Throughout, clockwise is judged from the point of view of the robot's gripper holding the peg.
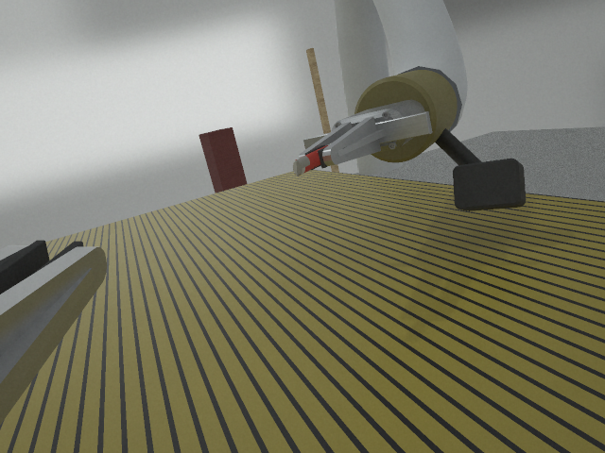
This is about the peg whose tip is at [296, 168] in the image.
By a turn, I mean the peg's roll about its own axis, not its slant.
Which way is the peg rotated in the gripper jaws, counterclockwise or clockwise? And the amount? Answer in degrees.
Counterclockwise, 12.6 degrees
